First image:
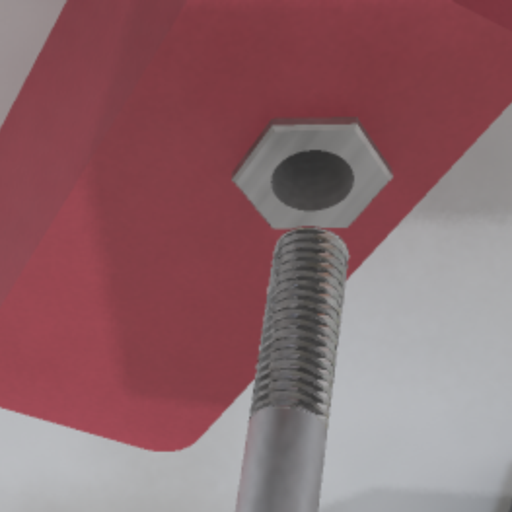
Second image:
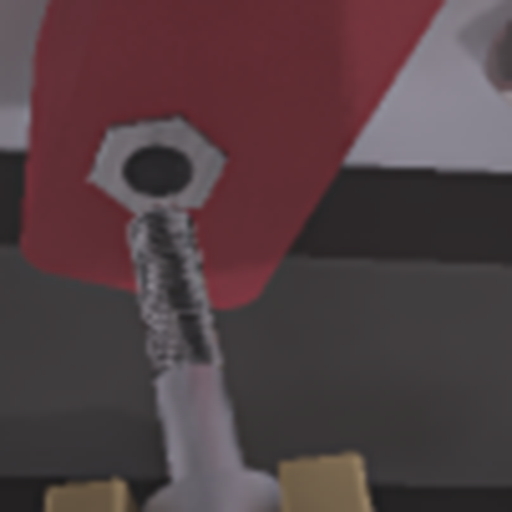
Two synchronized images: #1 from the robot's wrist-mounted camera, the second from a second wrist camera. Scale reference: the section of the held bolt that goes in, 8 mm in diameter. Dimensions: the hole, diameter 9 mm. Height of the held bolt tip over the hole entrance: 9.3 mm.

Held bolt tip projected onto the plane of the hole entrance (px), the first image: (308, 184)

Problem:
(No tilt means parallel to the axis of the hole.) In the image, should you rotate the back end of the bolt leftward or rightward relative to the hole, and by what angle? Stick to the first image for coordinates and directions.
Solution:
Rightward, 8°

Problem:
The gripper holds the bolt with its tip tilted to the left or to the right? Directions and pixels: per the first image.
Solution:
The tip is tilted to the right.
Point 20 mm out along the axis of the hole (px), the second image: (158, 300)
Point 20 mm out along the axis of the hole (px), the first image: (320, 328)

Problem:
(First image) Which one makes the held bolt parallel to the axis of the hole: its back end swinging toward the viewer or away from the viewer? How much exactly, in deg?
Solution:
1° away
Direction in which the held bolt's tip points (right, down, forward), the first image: [0.12, -0.87, 0.47]
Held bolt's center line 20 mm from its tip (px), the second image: (186, 360)
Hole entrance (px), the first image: (312, 181)
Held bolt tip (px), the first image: (311, 250)
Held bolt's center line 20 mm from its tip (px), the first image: (291, 403)
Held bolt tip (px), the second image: (160, 226)
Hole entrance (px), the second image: (158, 171)
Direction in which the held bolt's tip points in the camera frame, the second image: [-0.17, -0.87, 0.47]
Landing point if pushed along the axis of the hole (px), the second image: (160, 168)
